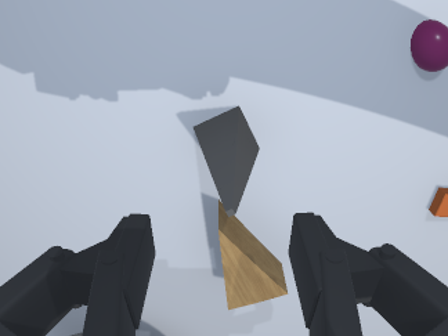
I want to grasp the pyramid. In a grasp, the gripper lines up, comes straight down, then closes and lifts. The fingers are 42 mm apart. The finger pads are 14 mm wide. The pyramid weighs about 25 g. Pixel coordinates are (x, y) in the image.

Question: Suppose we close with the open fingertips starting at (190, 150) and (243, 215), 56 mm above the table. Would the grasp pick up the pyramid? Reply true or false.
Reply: true
